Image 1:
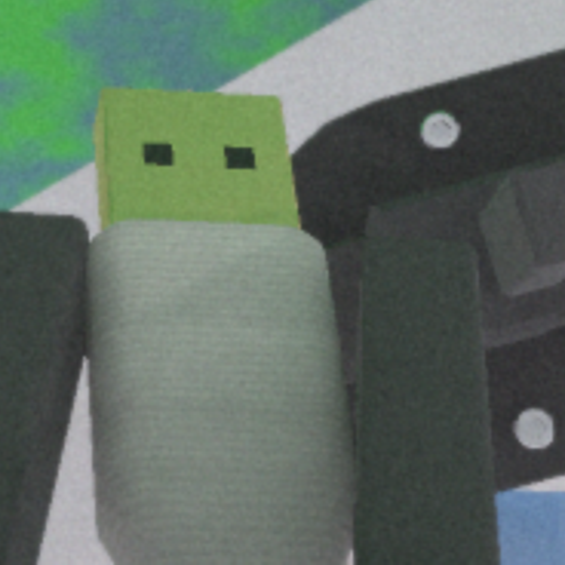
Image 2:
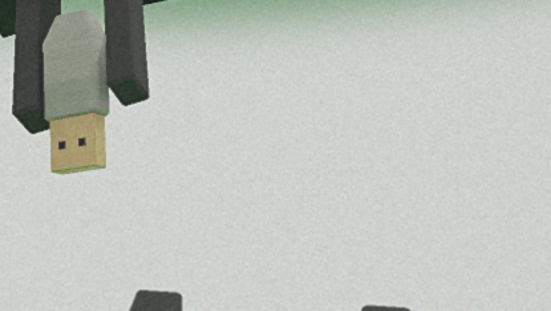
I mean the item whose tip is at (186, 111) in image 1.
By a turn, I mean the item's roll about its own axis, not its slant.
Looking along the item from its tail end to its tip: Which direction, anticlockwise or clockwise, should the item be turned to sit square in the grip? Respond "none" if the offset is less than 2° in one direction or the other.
Anticlockwise
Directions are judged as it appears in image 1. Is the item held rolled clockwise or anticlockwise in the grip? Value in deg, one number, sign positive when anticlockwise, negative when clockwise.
-10
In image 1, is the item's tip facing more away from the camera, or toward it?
Away
